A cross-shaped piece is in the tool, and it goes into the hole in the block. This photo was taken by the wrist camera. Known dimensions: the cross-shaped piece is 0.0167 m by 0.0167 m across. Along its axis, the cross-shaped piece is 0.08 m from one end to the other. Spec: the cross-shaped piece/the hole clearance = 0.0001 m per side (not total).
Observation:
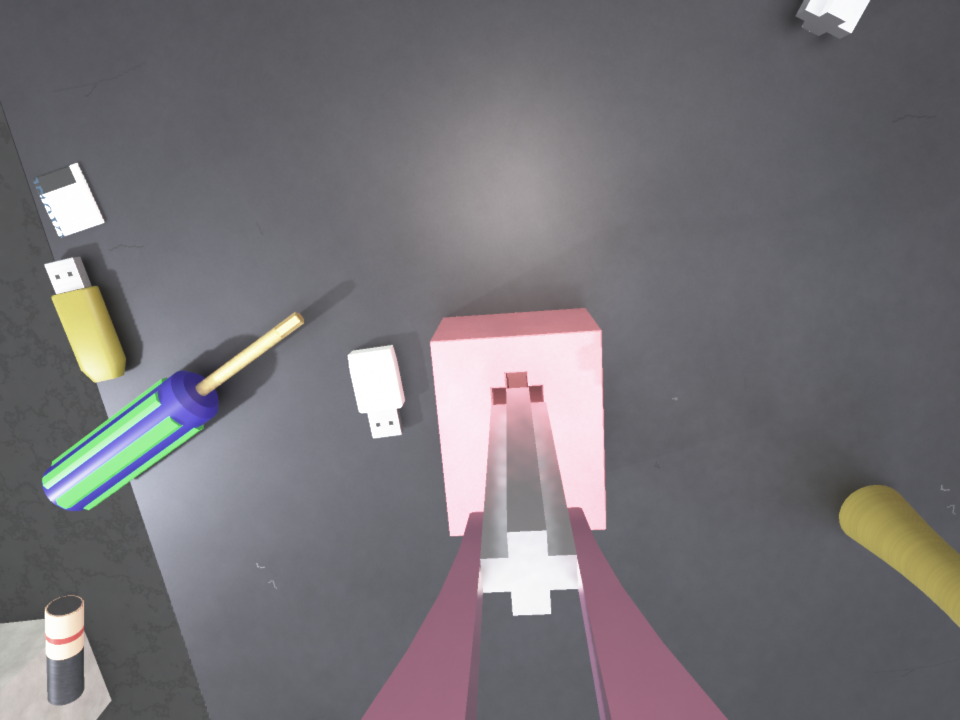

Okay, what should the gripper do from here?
It's lined up and straight, so slide it straight in.

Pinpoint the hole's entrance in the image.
(518, 397)

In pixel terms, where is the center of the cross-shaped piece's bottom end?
(519, 413)

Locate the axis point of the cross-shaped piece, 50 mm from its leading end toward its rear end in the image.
(524, 492)

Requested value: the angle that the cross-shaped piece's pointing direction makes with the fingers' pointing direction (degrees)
0.2 degrees

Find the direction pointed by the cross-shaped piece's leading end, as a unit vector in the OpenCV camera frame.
[0.04, -0.26, 0.96]

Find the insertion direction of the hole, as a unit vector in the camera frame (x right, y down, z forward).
[0.04, -0.26, 0.96]

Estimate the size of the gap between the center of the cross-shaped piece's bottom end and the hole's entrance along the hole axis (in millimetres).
15.6 mm

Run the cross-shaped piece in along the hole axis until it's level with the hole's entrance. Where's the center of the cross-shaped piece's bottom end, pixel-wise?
(518, 397)
